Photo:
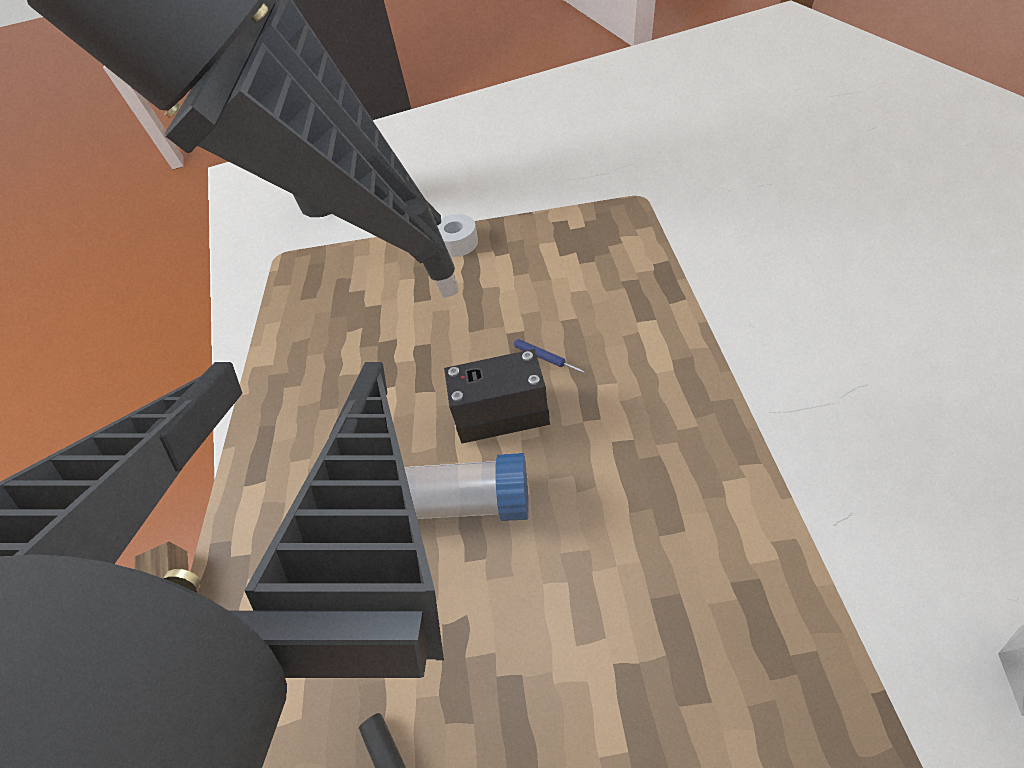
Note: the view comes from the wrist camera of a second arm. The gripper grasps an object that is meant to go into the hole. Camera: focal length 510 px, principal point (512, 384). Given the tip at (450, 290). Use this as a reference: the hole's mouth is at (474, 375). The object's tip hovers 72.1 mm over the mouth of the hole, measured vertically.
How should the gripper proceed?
Swing the object's top 7° right and 4° away from the camera, pivoting on its tip. Roll it 3° counterclockwise, as seen from its top. Move the object 0.006 m away from the camera. Then guide it straight in.
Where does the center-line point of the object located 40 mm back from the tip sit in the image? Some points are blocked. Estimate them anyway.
(419, 222)
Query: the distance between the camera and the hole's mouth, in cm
29.6 cm
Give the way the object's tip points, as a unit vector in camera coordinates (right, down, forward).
[0.21, 0.51, 0.84]
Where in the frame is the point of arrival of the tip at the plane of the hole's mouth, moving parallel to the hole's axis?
(476, 383)
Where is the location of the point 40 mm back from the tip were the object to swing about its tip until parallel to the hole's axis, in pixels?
(430, 214)
